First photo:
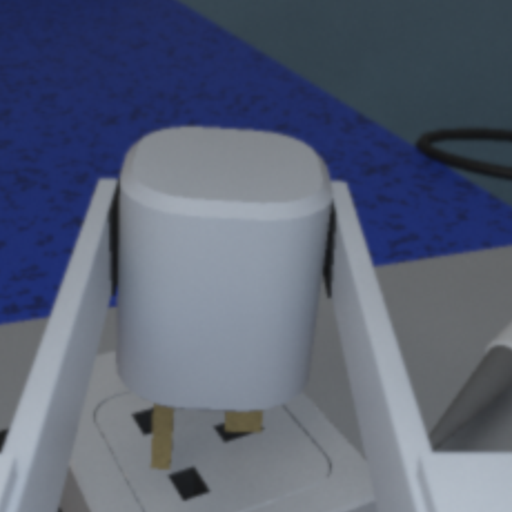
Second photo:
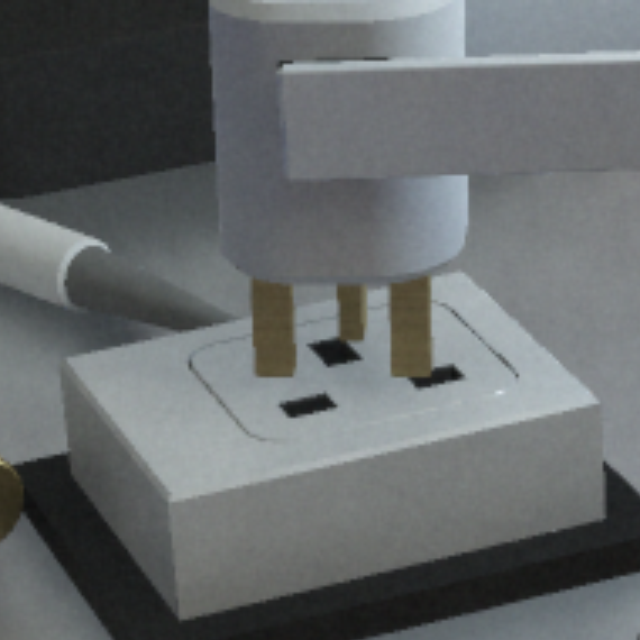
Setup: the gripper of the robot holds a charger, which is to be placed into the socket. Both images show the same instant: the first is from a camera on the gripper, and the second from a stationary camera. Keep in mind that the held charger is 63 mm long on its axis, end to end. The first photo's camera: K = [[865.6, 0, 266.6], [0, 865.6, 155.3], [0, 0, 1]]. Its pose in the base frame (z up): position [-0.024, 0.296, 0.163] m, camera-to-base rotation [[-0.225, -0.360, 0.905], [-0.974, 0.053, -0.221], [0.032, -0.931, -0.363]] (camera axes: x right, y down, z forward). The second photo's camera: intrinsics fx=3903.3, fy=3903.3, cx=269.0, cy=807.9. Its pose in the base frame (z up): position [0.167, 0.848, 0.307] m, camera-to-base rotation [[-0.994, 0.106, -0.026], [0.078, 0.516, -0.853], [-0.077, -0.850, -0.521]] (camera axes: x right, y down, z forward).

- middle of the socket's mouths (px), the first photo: (208,437)
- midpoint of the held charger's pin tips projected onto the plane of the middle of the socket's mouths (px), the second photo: (350,368)
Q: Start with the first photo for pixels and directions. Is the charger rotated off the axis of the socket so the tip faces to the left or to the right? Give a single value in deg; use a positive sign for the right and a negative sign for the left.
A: -3.0
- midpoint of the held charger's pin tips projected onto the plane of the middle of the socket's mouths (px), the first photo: (208,437)
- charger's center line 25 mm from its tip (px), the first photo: (215,330)
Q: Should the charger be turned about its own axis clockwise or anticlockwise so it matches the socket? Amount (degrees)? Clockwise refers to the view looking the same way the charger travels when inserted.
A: 26.0 deg anticlockwise
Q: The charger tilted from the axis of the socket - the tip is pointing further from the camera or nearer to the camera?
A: further
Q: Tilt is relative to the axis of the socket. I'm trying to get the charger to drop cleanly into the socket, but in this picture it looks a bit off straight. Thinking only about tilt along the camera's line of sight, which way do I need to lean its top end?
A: Away from the camera
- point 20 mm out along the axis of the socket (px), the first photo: (209,361)
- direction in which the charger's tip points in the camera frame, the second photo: [0.04, 0.88, 0.48]
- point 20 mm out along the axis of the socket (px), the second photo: (342,255)
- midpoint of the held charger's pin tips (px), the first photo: (208,426)
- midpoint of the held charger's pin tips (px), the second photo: (349,351)
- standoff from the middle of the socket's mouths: 3.1 mm
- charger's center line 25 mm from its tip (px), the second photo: (344,205)
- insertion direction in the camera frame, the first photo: [-0.03, 0.93, 0.36]
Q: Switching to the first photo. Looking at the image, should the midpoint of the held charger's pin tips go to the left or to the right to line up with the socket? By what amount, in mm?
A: 0.0 mm
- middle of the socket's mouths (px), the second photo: (350,368)
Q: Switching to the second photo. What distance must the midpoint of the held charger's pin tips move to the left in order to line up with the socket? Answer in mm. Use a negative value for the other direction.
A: 0.0
